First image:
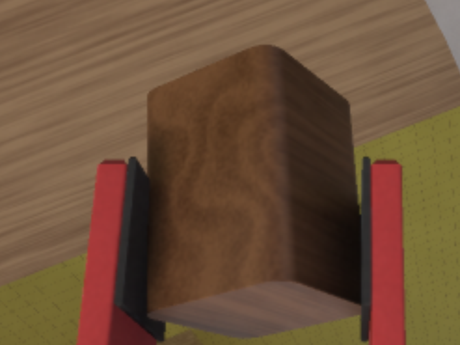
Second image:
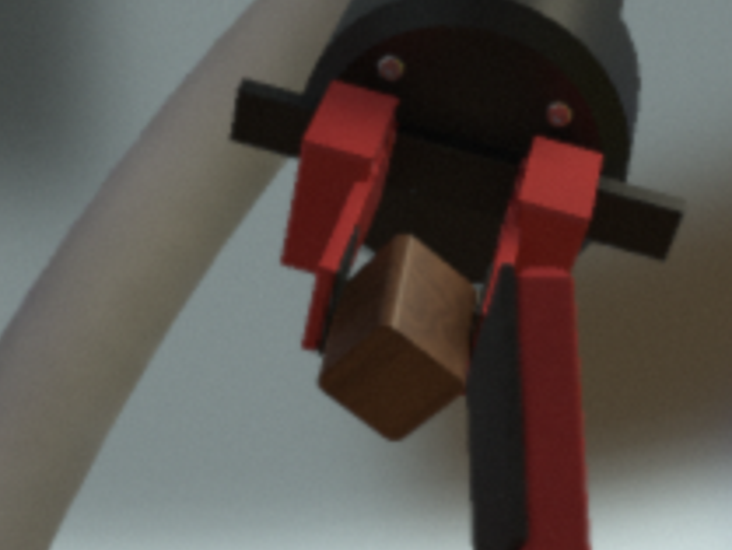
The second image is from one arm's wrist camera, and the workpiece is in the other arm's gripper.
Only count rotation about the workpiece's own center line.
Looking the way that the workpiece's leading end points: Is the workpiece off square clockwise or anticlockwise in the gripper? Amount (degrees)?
Anticlockwise, 29.9°
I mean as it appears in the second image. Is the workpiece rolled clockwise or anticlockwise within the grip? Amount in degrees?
Clockwise, 29.9°
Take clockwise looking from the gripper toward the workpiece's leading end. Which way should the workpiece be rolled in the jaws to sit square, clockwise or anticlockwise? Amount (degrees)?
Clockwise, 29.9°
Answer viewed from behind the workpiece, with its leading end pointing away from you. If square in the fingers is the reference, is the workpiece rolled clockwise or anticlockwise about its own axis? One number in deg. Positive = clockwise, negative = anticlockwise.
-29.9
